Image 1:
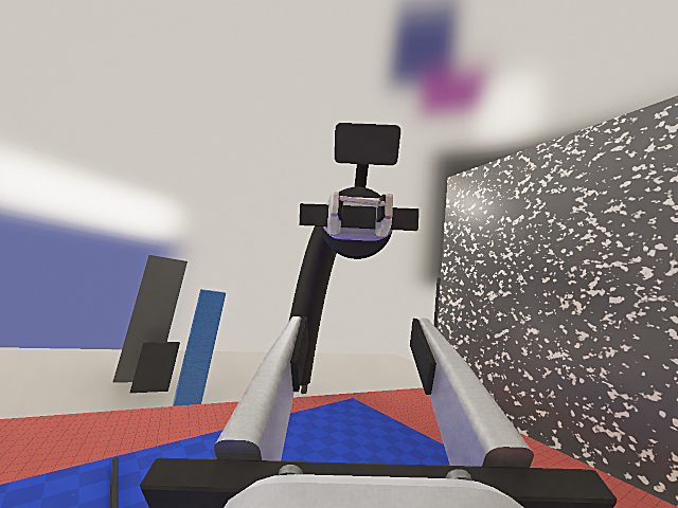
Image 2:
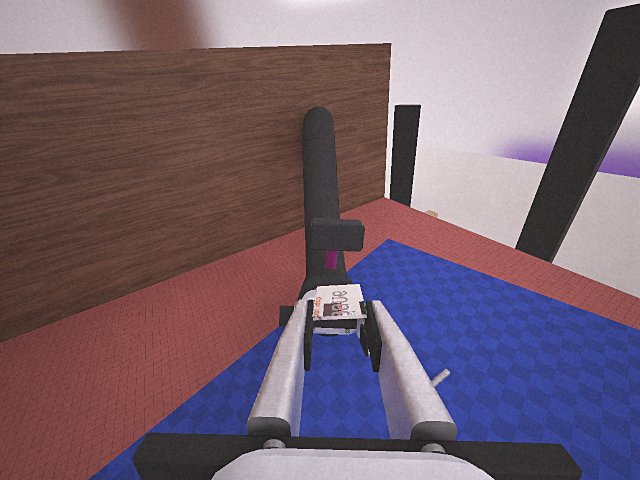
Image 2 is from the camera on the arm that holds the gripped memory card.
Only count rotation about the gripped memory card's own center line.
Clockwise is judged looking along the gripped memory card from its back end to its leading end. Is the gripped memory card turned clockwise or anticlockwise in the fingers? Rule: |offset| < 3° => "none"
anticlockwise
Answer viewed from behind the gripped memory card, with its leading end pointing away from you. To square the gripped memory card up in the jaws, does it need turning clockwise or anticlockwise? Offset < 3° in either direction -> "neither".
clockwise
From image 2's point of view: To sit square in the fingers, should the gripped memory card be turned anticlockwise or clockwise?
clockwise
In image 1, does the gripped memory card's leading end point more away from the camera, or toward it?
toward
